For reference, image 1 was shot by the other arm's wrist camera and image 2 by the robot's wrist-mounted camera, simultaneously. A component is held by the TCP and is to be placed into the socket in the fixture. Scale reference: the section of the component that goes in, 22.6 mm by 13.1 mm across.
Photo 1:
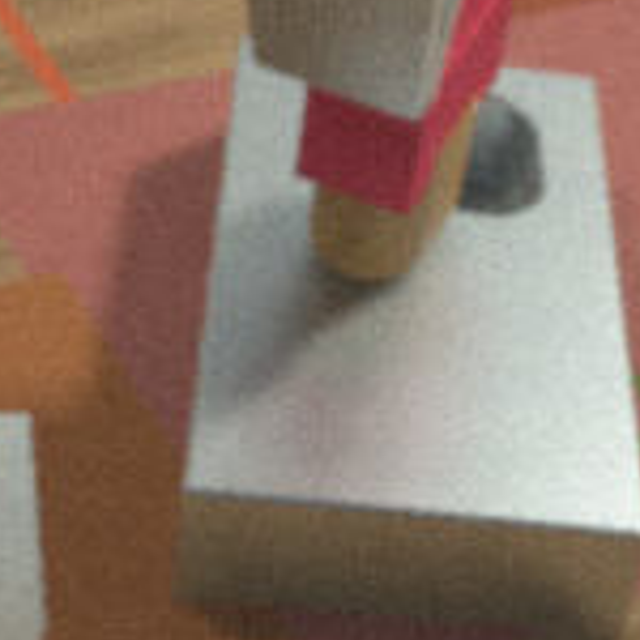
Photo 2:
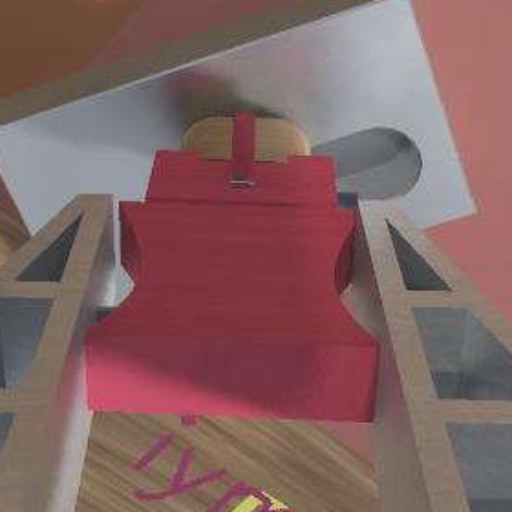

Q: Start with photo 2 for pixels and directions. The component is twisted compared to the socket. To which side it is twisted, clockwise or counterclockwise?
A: Clockwise

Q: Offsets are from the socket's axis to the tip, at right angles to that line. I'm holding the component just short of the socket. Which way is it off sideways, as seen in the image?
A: Left.

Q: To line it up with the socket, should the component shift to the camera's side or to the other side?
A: the other side

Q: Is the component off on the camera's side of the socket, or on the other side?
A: the camera's side

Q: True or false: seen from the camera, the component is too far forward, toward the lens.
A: True

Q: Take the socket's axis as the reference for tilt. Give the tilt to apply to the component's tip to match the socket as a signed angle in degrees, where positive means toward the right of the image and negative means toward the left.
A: -2°

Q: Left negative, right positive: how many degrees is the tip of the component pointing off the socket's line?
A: 2°
